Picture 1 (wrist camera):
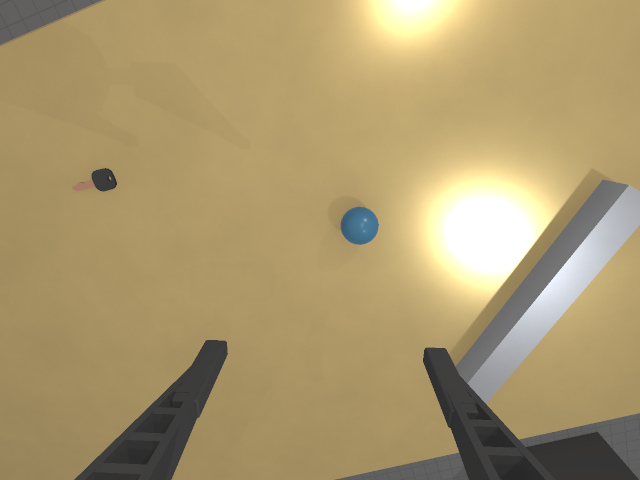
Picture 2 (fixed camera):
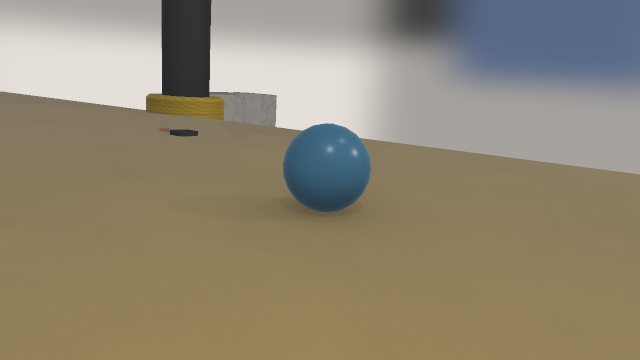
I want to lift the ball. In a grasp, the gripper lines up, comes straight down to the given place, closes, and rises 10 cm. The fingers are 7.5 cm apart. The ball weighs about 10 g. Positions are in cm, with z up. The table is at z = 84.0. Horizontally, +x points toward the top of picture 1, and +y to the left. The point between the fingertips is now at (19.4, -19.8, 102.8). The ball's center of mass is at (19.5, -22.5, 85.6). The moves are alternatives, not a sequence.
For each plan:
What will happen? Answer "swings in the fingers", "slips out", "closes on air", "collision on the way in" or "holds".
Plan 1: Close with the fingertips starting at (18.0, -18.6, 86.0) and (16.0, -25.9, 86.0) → closes on air
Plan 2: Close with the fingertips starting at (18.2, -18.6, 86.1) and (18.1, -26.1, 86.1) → slips out
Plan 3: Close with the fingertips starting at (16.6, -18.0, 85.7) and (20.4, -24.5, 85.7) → holds
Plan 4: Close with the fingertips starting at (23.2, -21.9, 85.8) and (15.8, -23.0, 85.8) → holds
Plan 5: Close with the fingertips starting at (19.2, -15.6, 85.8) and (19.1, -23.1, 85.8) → collision on the way in
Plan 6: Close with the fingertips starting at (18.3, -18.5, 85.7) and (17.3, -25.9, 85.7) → slips out
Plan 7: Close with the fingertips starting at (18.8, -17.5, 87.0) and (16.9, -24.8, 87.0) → closes on air
